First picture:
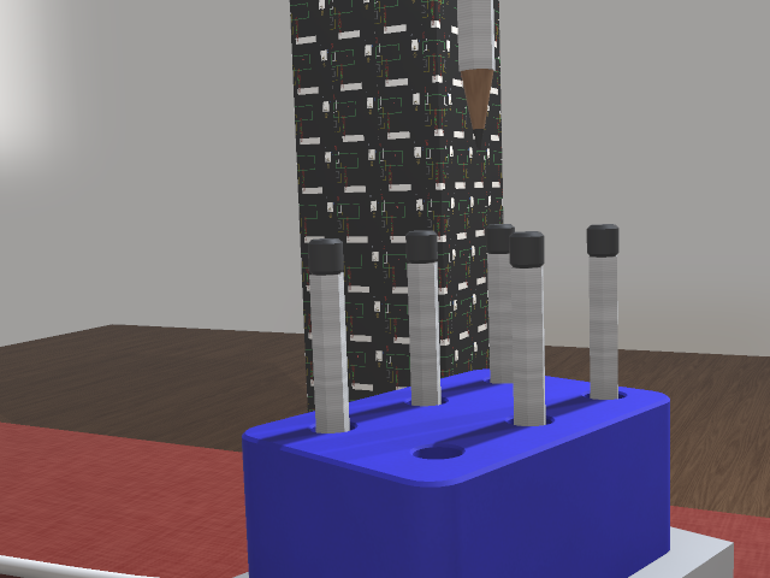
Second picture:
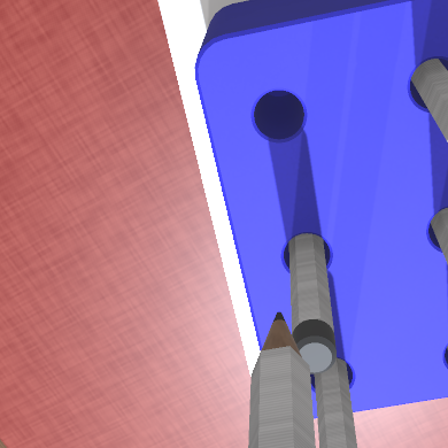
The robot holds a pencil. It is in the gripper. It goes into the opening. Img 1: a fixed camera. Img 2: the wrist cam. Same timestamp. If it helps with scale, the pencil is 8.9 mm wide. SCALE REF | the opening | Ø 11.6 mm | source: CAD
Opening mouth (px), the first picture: (437, 451)
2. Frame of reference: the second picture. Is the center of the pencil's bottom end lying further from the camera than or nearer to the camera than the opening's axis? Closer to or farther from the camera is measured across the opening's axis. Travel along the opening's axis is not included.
Further
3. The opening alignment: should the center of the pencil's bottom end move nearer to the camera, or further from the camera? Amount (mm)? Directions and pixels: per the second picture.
14.5 mm nearer
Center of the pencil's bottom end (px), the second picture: (279, 314)
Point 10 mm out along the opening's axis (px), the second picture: (279, 128)
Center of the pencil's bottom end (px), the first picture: (479, 148)
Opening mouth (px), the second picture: (279, 115)
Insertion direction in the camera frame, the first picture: [0.03, 0.99, 0.11]
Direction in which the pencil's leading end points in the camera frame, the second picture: [0.01, -0.45, 0.89]
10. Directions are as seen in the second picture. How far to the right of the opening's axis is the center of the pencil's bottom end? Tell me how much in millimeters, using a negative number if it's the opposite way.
-0.3
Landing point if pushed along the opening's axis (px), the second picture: (278, 175)
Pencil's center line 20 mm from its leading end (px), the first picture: (476, 60)
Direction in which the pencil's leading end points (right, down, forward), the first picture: [0.04, 0.99, 0.10]
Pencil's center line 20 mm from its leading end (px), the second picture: (280, 378)
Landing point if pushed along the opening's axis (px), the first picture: (485, 440)
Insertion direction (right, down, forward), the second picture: [0.01, -0.45, 0.89]
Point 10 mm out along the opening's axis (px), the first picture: (436, 408)
